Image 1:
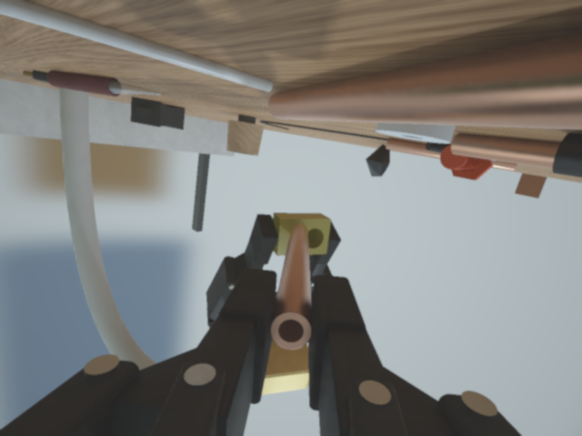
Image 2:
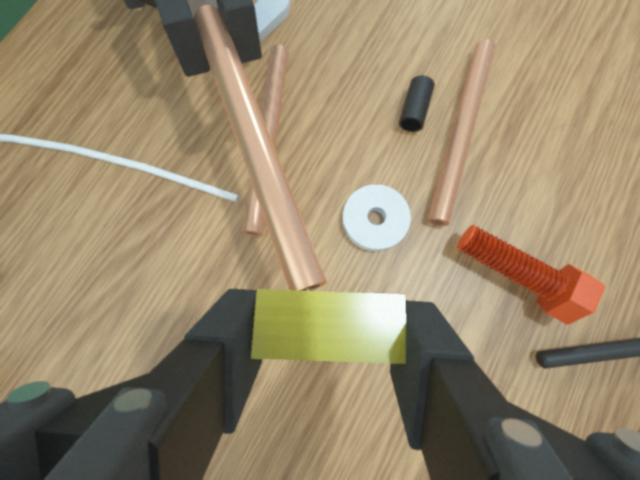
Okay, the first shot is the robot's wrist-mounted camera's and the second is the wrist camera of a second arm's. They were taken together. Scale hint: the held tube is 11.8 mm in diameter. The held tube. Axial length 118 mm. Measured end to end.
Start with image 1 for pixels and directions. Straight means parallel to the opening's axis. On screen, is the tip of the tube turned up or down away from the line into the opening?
down
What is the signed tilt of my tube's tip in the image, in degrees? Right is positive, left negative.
22°
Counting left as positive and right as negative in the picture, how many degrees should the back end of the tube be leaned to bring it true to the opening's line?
-22°
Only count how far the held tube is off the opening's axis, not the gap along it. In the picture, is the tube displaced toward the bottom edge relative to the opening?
No
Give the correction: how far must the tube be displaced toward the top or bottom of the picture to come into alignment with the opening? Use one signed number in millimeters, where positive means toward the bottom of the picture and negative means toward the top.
+7.5 mm
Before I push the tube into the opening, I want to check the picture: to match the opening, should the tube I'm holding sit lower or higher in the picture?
lower
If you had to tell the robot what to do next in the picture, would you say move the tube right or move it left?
I'd say move it right.
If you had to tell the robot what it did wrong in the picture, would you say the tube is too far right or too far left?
I'd say it's too far left.
